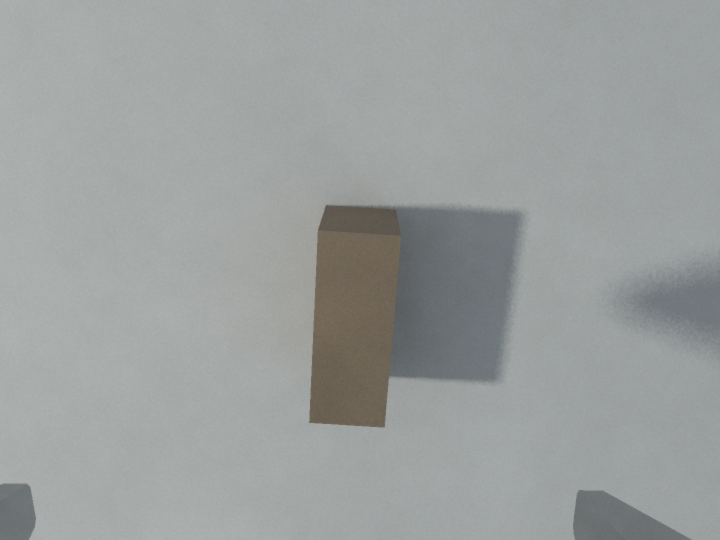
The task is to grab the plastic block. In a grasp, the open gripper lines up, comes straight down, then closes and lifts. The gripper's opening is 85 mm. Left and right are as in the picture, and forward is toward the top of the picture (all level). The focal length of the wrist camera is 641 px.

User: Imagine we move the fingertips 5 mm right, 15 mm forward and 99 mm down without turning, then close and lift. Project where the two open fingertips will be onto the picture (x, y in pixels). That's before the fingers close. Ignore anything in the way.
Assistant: (210, 244) and (496, 246)

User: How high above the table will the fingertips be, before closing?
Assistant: 9 mm

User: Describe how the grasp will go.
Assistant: It's held firmly, and lifts cleanly.

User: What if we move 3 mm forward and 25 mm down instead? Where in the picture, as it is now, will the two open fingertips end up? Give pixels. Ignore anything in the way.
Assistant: (95, 403) and (536, 407)

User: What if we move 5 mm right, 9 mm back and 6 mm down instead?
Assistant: (88, 525) and (590, 532)
